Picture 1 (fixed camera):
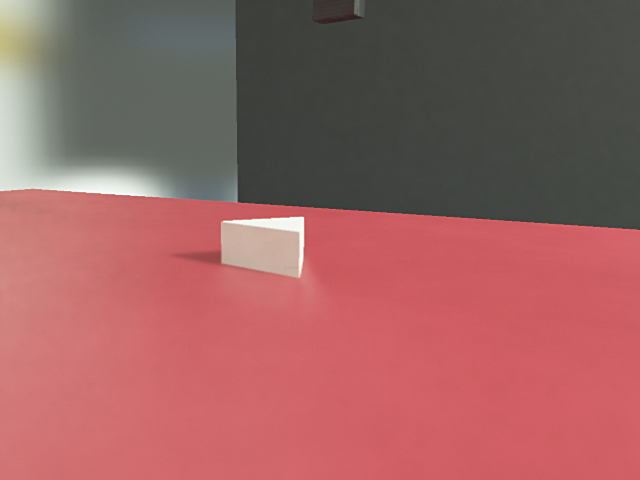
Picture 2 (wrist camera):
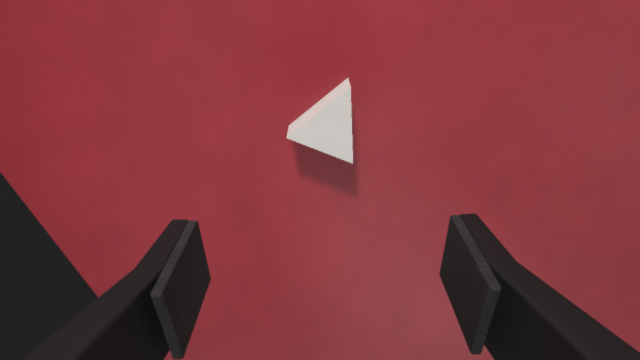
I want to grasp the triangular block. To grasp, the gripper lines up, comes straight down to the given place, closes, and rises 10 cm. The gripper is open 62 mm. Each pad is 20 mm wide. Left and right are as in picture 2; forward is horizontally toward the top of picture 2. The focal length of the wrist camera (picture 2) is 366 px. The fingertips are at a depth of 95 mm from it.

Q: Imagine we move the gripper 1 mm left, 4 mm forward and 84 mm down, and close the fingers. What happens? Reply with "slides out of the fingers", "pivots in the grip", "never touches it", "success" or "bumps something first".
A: success
